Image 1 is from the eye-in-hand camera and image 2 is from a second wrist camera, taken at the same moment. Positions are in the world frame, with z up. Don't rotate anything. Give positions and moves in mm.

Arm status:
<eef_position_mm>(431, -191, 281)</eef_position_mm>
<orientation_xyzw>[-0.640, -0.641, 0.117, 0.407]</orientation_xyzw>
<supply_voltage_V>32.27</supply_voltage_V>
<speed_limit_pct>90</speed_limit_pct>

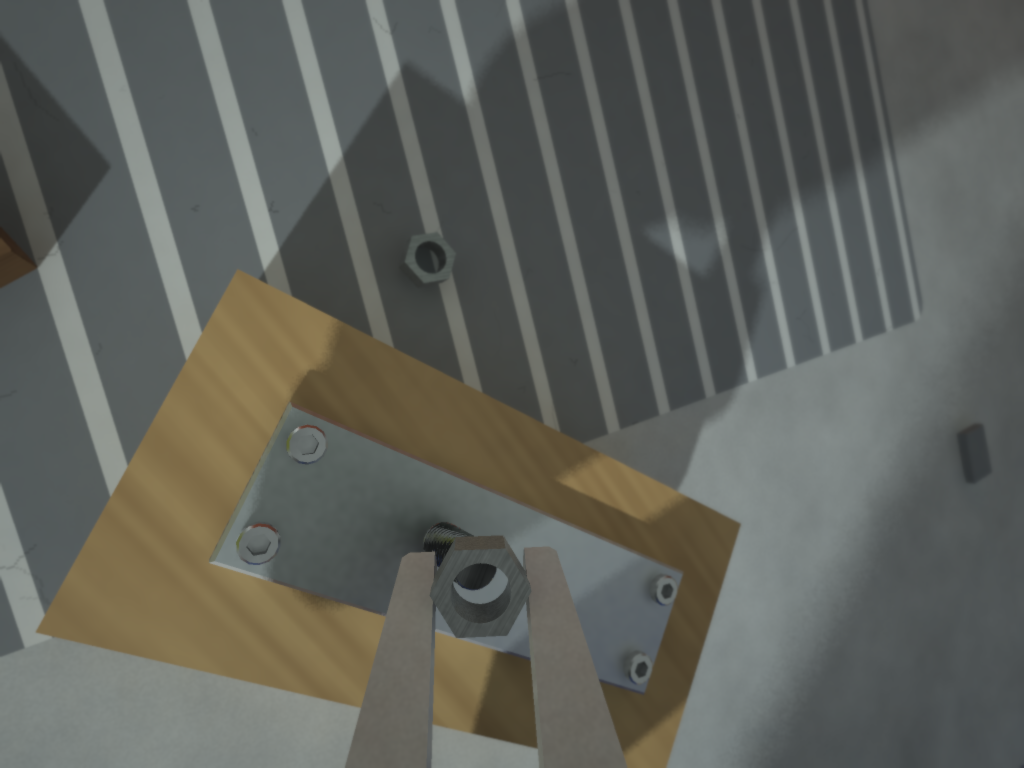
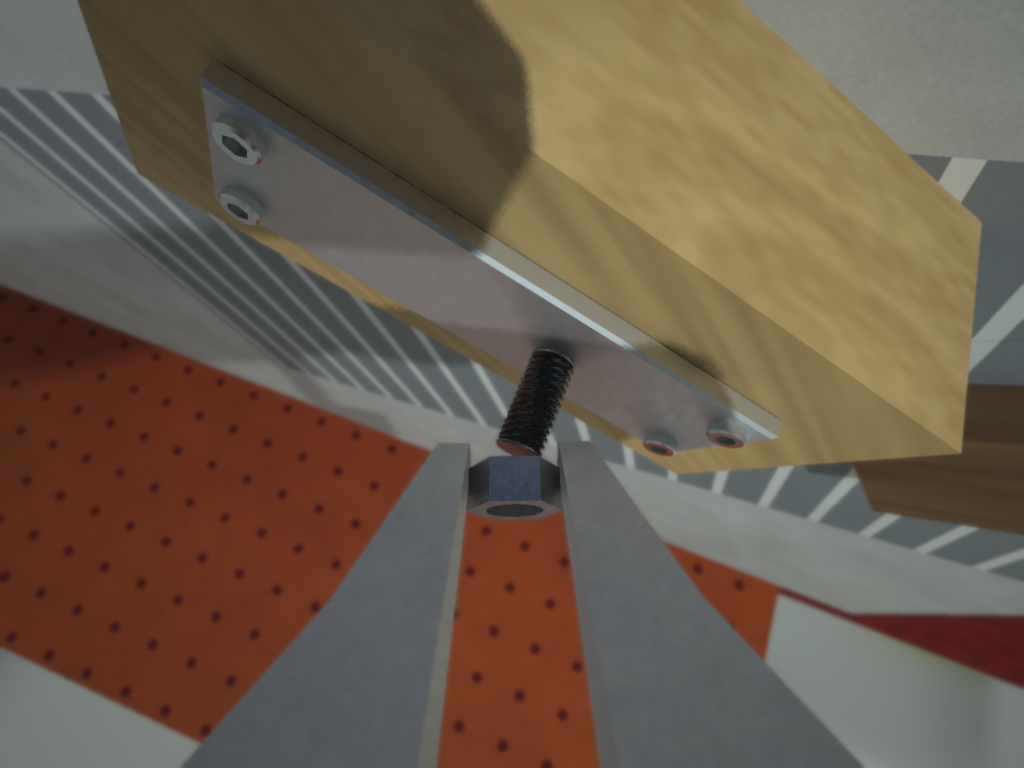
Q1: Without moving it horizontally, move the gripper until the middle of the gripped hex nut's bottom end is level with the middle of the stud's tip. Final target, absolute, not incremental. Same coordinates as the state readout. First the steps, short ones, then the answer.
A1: Now at (431, -191, 281)
Move by (0, 0, -3)
x: 431 + 0 = 431
y: -191 + 0 = -191
z: 281 - 3 = 278
Answer: (431, -191, 278)
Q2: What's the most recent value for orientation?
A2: [-0.640, -0.641, 0.117, 0.407]
